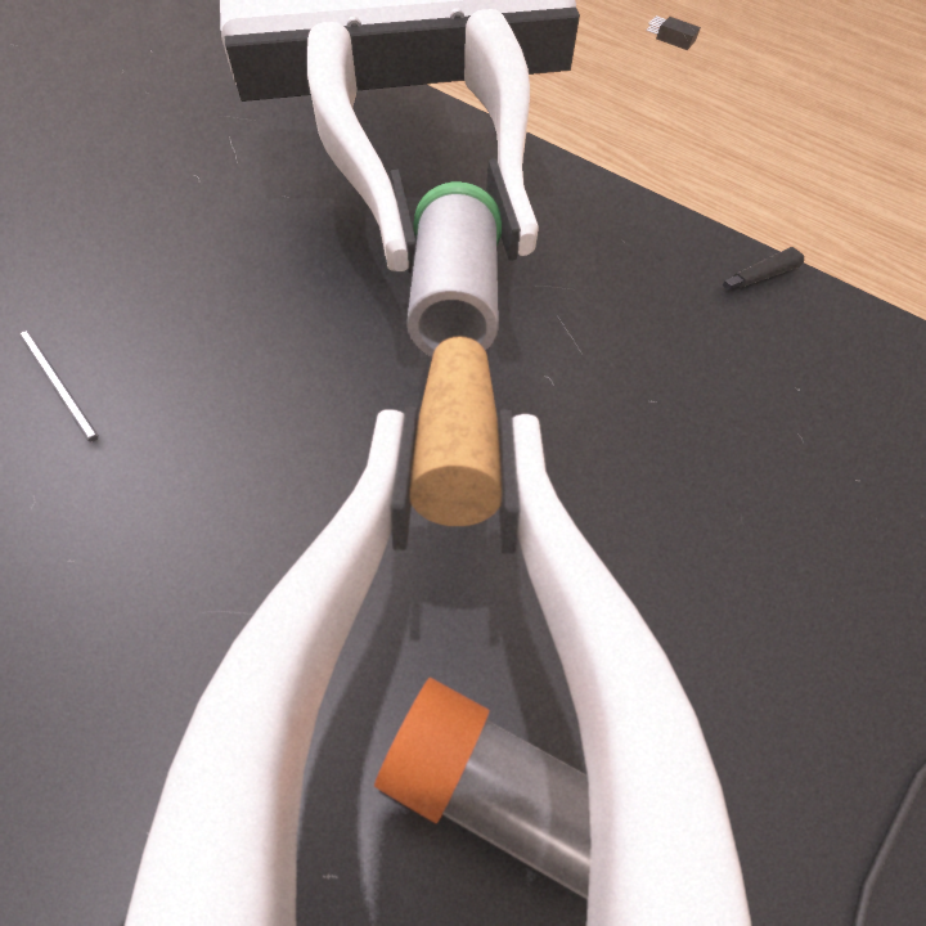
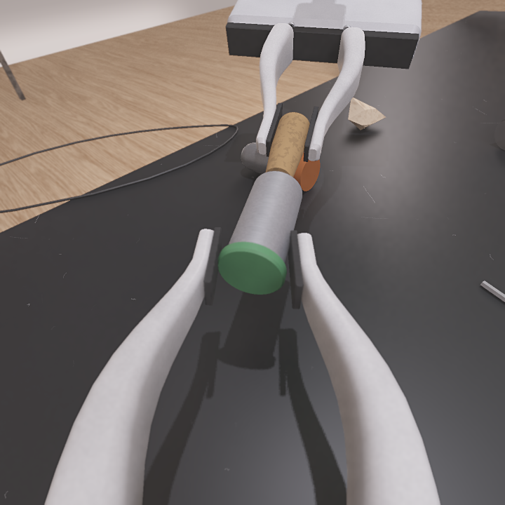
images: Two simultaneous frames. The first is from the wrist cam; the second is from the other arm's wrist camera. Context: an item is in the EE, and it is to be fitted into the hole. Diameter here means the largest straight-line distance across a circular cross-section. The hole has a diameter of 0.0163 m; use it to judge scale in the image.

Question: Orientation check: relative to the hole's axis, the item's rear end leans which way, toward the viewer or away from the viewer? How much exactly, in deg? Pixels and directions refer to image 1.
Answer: 4° toward

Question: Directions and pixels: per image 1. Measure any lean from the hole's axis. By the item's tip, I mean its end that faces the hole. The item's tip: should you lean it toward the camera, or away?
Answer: toward

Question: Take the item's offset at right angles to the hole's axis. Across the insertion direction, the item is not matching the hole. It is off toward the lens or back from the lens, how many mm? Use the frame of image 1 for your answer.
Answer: Back from the lens, 1 mm.

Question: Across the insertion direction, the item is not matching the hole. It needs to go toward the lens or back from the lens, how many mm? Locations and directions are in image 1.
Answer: Toward the lens, 1 mm.
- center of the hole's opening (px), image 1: [452, 327]
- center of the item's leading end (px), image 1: [460, 359]
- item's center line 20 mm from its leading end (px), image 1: [458, 418]
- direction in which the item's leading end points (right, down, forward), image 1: [0.02, -0.72, 0.69]
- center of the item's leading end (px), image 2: [278, 178]
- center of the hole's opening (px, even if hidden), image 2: [277, 191]
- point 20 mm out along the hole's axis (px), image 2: [286, 165]
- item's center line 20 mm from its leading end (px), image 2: [286, 152]
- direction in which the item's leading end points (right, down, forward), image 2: [-0.25, 0.77, -0.58]
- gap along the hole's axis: 10 mm
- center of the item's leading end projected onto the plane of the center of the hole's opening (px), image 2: [273, 192]
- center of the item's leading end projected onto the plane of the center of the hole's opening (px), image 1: [461, 330]

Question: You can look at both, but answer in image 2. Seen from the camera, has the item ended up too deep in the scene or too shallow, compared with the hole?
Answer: Too deep

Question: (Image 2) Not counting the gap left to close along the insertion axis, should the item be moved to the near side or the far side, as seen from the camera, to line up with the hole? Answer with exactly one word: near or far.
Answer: near
